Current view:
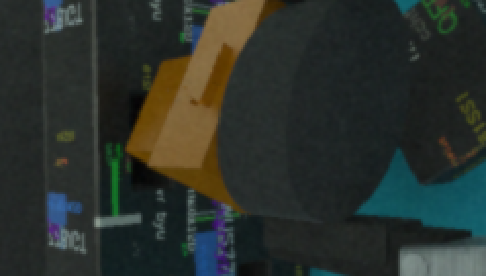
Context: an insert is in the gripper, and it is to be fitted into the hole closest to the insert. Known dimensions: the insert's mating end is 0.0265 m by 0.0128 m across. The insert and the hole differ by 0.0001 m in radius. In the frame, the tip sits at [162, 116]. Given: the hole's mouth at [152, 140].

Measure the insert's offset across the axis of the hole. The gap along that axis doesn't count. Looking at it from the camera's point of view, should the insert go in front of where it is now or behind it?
behind

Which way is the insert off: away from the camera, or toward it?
toward

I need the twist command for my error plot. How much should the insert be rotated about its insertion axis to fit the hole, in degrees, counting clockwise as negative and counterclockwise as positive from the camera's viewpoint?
26°

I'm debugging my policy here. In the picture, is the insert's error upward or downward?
Upward

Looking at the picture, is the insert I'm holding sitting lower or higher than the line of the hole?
higher

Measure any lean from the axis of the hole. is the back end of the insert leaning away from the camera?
no

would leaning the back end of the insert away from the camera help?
yes

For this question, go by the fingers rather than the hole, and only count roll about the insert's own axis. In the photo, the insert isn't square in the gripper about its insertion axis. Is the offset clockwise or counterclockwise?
Clockwise

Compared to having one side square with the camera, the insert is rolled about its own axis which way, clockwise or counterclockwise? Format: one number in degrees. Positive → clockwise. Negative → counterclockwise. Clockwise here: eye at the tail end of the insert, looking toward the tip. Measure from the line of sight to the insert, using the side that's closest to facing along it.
31
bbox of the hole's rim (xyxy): [131, 92, 171, 188]
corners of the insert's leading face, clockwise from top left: [161, 64], [196, 85], [162, 169], [125, 149]
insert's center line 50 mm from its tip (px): [283, 106]
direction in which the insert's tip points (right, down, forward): [-0.62, 0.00, 0.79]
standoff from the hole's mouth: 10.9 mm
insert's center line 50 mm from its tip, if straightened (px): [301, 107]
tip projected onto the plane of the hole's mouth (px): [139, 118]
